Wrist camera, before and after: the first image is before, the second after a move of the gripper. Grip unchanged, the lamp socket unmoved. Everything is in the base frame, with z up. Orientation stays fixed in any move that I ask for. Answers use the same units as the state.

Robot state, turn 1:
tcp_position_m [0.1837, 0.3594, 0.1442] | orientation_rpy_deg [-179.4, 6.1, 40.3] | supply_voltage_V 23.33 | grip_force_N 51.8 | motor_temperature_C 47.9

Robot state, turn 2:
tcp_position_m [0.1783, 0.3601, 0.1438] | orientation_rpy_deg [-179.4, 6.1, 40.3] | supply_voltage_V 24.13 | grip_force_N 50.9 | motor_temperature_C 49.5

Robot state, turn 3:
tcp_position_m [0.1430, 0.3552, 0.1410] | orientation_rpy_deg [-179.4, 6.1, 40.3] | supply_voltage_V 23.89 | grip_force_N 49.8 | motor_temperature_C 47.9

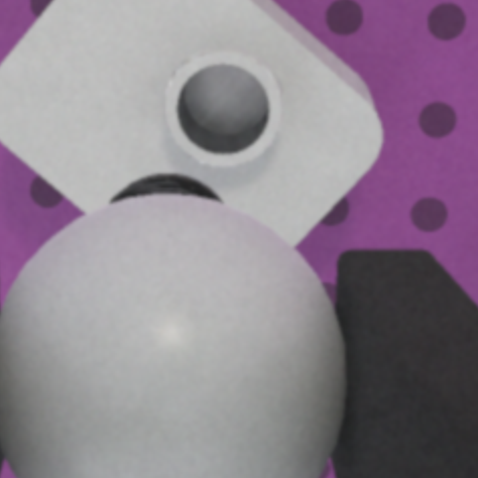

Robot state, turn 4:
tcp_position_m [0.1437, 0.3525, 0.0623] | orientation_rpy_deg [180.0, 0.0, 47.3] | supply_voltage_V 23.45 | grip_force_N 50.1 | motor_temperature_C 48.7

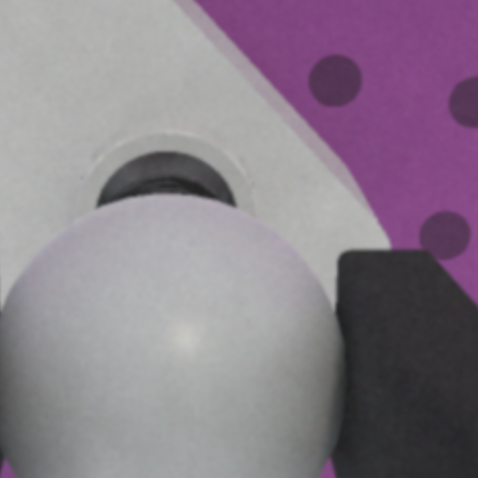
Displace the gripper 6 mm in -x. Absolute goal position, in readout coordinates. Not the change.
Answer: [0.1377, 0.3525, 0.0623]
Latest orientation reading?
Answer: [180.0, 0.0, 47.3]
